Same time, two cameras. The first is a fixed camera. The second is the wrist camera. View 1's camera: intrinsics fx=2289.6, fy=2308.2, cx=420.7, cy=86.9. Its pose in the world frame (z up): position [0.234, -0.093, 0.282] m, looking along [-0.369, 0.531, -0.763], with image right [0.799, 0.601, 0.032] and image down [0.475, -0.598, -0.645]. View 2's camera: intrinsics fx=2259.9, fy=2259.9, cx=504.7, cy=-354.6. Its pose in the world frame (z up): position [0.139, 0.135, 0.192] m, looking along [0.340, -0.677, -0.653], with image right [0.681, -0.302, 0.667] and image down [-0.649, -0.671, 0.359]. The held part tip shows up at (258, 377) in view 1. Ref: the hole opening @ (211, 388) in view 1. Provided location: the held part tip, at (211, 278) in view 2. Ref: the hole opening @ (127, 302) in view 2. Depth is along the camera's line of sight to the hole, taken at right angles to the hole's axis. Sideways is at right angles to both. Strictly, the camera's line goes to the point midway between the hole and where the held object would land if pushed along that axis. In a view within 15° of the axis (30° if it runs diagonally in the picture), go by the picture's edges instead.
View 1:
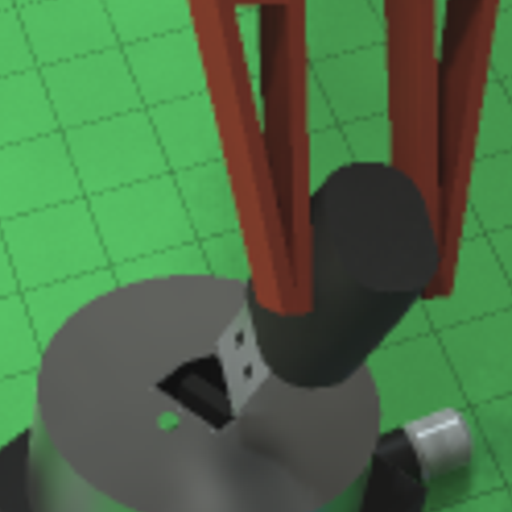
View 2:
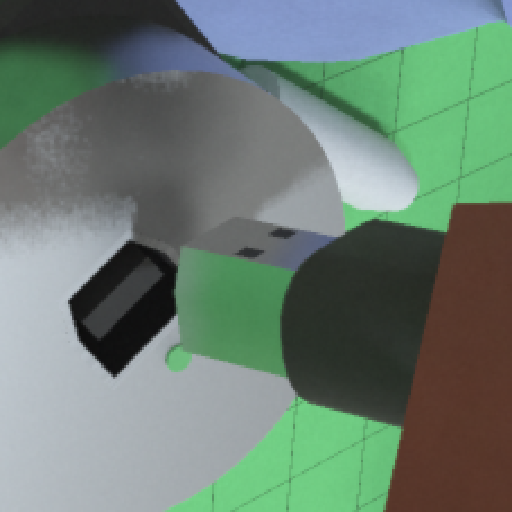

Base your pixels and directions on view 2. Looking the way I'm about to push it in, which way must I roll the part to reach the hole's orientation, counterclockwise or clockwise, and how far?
Counterclockwise, 33°.
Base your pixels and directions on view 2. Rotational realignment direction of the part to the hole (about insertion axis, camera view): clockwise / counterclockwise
counterclockwise
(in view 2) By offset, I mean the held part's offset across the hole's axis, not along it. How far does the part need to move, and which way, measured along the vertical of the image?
5.1 mm toward the bottom
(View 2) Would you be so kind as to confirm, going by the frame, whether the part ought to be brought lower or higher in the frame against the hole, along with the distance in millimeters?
Lower, 5.1 mm
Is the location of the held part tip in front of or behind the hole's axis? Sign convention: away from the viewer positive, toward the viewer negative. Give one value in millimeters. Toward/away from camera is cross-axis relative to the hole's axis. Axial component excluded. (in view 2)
0.3
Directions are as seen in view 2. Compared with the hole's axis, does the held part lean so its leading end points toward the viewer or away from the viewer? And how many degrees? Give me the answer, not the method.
8° toward
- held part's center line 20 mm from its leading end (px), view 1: (331, 286)
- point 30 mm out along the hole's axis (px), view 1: (252, 164)
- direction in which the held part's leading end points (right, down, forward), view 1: [-0.40, 0.51, 0.76]
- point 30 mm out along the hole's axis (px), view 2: (337, 500)
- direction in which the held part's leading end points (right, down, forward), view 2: [-0.82, -0.01, 0.58]
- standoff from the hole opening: 5.4 mm
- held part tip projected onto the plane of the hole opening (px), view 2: (177, 249)
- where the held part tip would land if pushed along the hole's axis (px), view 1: (250, 414)
